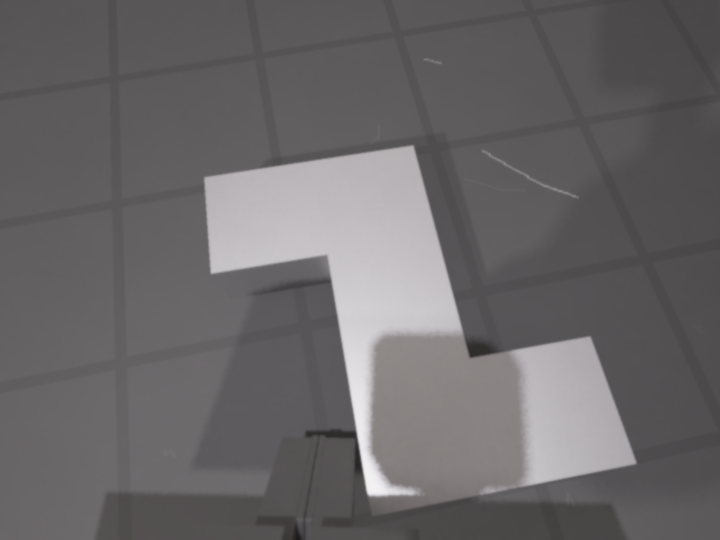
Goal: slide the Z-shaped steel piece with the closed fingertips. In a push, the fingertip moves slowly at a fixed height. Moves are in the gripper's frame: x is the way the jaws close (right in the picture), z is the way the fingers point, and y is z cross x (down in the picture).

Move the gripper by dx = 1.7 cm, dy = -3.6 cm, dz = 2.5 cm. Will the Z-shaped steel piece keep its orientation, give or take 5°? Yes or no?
No
